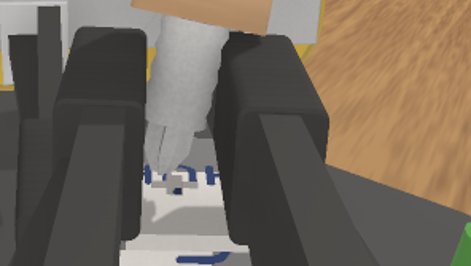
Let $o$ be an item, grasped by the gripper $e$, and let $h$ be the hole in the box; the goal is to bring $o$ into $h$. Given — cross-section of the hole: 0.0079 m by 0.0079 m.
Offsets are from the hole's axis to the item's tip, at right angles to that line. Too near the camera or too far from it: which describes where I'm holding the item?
Too near the camera.
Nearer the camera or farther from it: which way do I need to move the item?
Farther from it.
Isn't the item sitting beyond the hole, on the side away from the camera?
No
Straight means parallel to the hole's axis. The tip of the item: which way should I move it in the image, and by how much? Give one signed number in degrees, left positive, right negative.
-11°
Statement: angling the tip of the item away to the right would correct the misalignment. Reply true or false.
true
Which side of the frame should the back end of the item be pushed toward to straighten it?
Left
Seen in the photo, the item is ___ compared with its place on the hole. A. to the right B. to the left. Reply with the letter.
B
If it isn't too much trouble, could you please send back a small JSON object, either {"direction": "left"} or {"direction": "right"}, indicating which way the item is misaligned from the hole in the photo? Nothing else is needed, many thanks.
{"direction": "left"}
